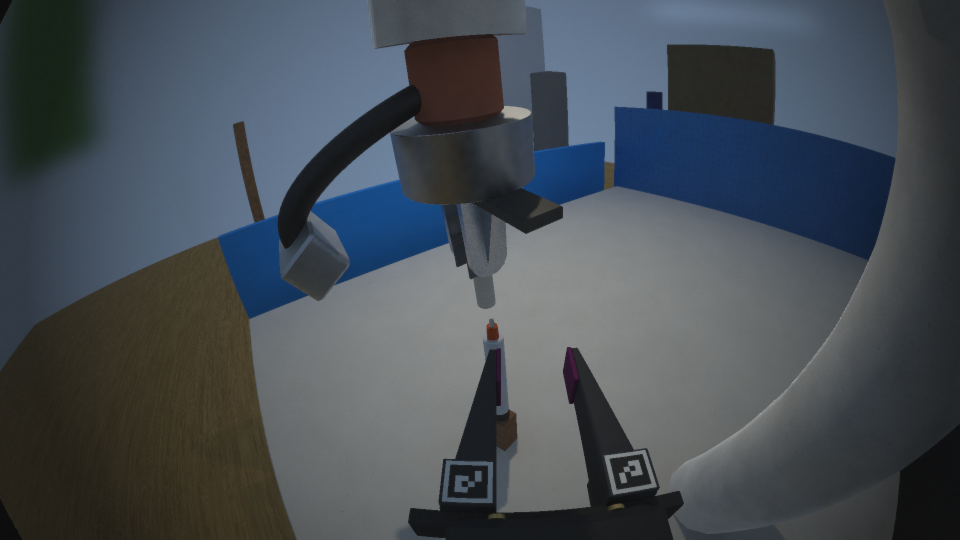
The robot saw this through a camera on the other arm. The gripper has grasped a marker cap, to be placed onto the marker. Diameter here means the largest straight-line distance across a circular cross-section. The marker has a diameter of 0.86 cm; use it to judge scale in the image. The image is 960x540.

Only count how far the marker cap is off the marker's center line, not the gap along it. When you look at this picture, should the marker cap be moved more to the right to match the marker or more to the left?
right
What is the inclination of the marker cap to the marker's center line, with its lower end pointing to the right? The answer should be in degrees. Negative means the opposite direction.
2
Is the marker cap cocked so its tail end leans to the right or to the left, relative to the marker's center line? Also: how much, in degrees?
Left, 2°
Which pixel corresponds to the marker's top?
[491, 318]
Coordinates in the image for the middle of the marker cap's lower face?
[486, 303]
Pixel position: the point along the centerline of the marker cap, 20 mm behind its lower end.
[483, 278]
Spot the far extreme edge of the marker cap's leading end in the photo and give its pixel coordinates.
[485, 297]
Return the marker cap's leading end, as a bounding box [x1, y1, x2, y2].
[477, 297, 495, 309]
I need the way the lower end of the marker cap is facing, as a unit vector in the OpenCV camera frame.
[0.09, 0.83, 0.56]
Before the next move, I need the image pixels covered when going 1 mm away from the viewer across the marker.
0.9
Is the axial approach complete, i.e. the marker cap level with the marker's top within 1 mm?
No
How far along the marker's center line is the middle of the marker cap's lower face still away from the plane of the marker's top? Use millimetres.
12.0 mm
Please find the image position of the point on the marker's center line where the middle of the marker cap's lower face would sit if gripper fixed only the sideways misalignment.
[489, 303]
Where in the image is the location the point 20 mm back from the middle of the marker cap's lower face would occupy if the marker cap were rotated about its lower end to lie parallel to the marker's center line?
[483, 276]
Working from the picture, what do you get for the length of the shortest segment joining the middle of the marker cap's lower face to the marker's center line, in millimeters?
2.2 mm
